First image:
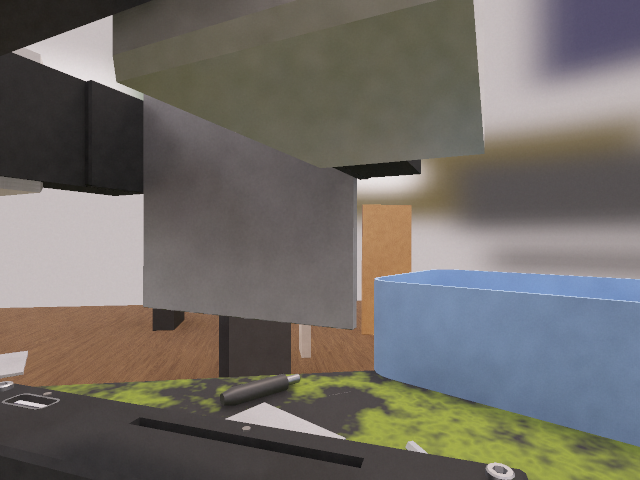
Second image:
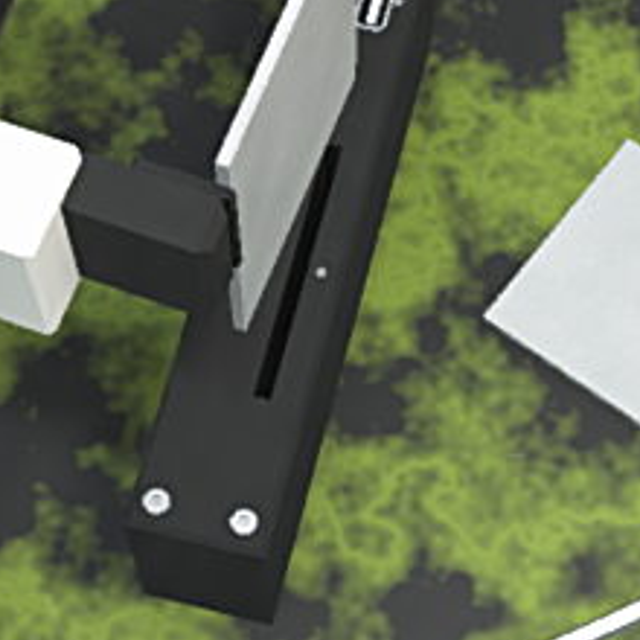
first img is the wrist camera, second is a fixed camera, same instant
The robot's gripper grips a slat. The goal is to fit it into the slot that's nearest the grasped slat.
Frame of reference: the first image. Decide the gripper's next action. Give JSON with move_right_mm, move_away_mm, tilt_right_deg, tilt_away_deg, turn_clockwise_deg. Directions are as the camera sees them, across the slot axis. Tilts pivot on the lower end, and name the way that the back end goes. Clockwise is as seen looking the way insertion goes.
{"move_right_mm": 0.0, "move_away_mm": 0.1, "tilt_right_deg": 0, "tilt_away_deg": 0, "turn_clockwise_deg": -7}
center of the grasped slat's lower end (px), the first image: (236, 316)
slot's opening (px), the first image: (236, 439)
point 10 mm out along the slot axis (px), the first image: (236, 395)
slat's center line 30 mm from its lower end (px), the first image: (236, 185)
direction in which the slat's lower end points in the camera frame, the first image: [0.00, 1.00, 0.00]
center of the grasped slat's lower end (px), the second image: (296, 199)
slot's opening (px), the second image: (299, 268)
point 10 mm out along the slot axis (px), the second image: (298, 245)
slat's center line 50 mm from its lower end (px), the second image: (290, 49)
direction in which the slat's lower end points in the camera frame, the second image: [0.03, 0.33, 0.94]
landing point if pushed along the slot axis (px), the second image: (298, 268)
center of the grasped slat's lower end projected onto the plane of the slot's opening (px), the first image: (236, 439)
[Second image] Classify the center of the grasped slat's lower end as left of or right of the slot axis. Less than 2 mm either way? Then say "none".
none
